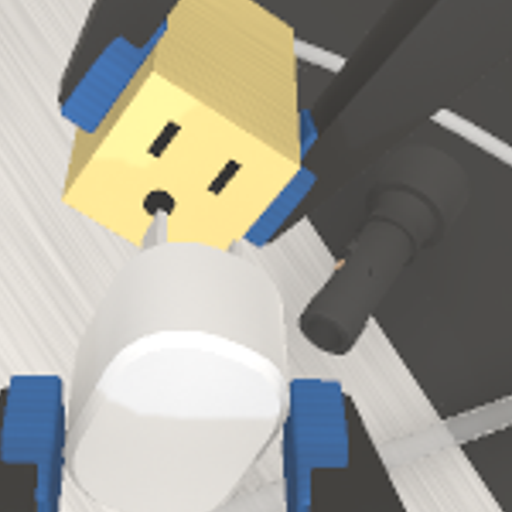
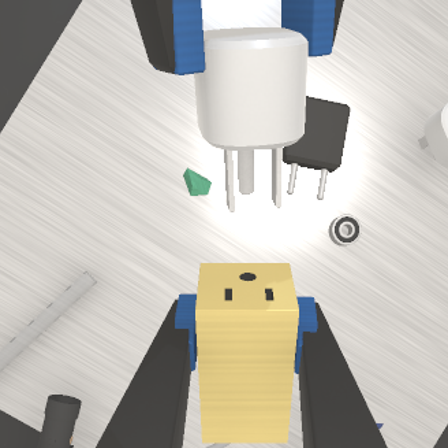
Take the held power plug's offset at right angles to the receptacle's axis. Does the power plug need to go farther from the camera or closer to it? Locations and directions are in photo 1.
Farther from the camera, by 1.7 mm.
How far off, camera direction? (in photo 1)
1.7 mm too close to the camera.
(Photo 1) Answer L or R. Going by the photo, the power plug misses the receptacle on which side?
R
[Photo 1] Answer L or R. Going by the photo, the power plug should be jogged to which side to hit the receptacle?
L
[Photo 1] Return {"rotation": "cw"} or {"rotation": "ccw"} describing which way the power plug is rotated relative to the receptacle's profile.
{"rotation": "ccw"}
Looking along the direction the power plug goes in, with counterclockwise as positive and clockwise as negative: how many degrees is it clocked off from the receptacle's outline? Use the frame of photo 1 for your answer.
9°
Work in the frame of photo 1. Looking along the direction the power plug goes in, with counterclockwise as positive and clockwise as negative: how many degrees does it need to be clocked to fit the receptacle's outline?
-9°
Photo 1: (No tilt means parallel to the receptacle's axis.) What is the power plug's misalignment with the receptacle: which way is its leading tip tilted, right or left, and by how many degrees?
Left, 2 degrees
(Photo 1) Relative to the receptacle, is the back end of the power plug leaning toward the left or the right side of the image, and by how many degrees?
Toward the right side, 2 degrees
